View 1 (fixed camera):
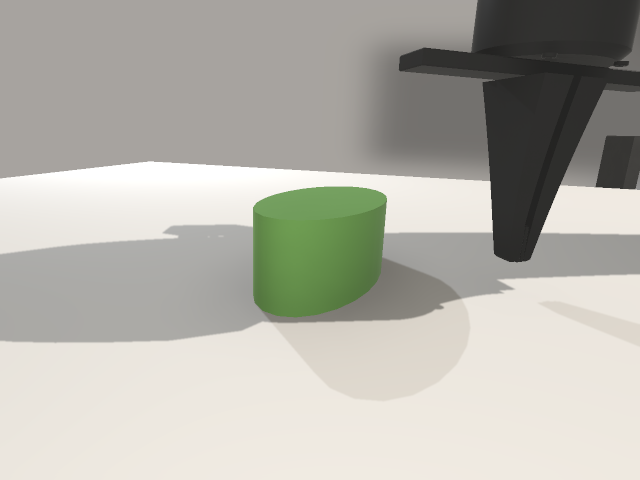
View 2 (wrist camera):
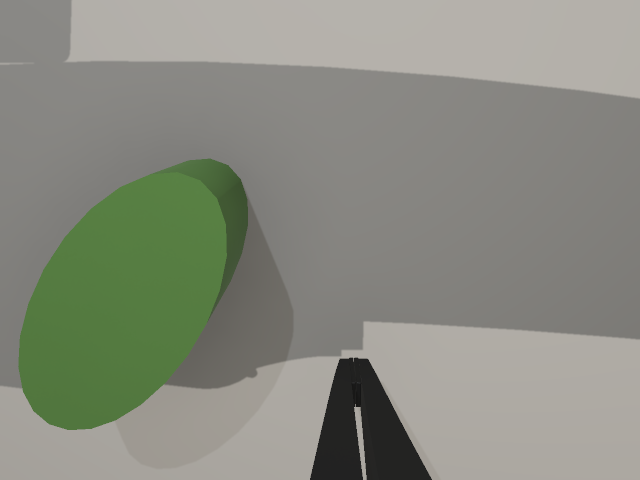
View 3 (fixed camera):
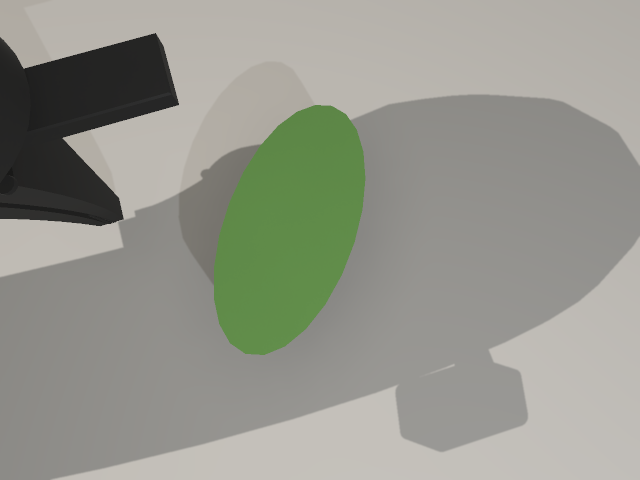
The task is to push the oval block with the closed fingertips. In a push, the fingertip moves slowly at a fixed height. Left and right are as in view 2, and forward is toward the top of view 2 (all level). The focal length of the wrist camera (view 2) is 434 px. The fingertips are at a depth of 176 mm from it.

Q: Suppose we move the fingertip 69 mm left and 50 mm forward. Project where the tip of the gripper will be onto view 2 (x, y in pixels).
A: [171, 251]

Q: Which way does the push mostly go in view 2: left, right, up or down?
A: left

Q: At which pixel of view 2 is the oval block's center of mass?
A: [141, 290]

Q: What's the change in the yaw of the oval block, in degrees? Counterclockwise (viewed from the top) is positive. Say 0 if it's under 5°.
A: 31

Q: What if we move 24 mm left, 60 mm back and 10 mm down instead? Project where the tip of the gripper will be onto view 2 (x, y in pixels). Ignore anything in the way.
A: [297, 468]
